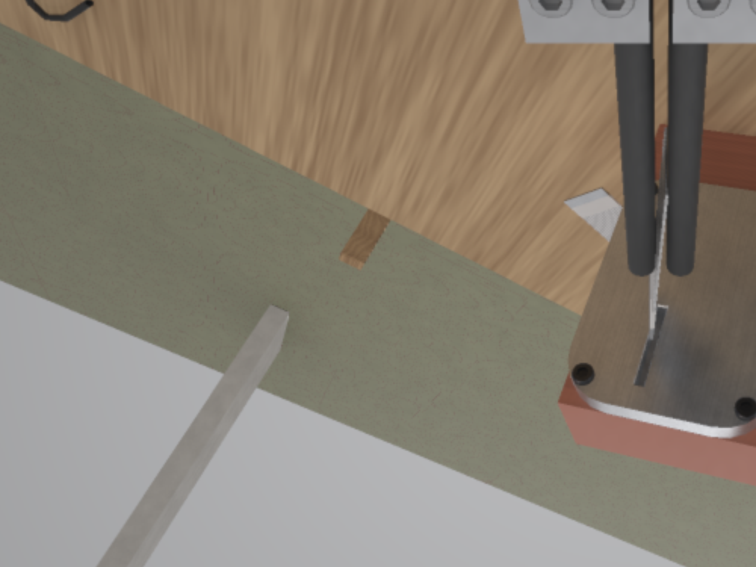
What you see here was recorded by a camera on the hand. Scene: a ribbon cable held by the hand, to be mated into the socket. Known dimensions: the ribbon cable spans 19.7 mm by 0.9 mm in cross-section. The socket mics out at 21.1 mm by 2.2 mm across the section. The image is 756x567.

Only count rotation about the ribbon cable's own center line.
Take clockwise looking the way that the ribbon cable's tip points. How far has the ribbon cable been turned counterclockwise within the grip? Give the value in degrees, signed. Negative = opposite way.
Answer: 0
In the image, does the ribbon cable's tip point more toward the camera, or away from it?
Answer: Away
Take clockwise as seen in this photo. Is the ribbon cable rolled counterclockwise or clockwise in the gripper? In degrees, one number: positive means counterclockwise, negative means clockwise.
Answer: 0
